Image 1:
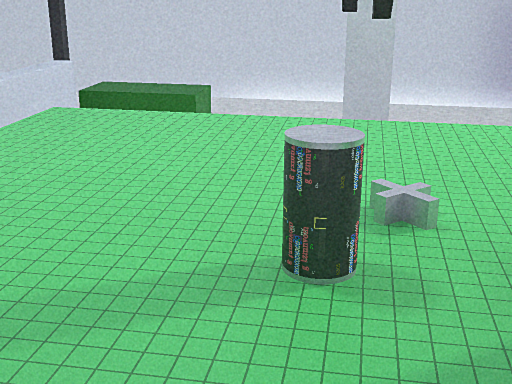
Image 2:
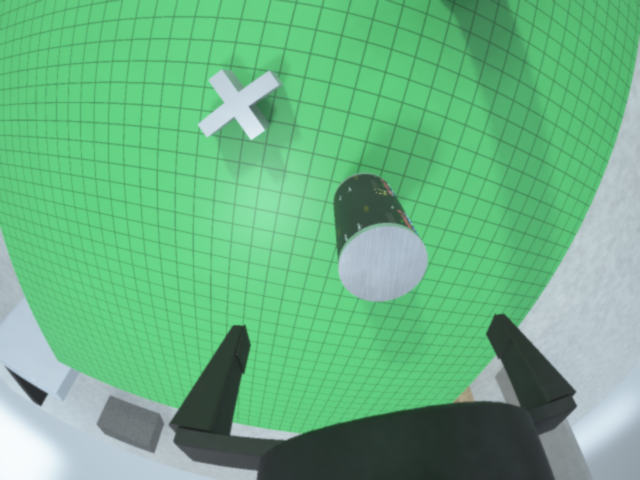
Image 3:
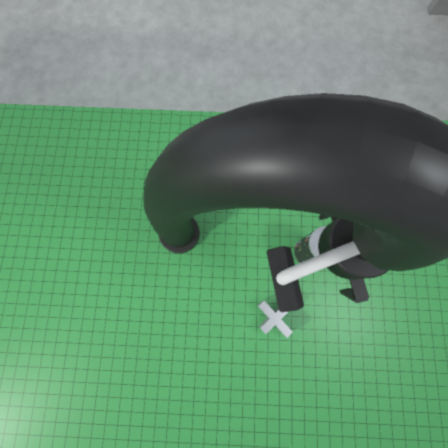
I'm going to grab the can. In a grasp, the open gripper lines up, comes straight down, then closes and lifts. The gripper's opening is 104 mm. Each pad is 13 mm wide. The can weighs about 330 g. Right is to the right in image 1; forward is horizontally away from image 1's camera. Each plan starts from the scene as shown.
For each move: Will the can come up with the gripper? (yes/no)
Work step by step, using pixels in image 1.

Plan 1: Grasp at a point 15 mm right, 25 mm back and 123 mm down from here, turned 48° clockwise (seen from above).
Open fingertips: (340, 182) and (410, 157)
Their height above the table: 92 mm
Way in: clear.
The fingers overlap it by 30 mm from their tips.
They only catch its edge, so the first finger pushes it aside.
Answer: no

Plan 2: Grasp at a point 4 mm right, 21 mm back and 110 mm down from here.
Open fingertips: (351, 137) and (381, 170)
Their height above the table: 105 mm
Way in: clear.
The fingers overlap it by 17 mm from their tips.
They meet a corner or a slope.
That's too steep for friction to hold.
Answer: no
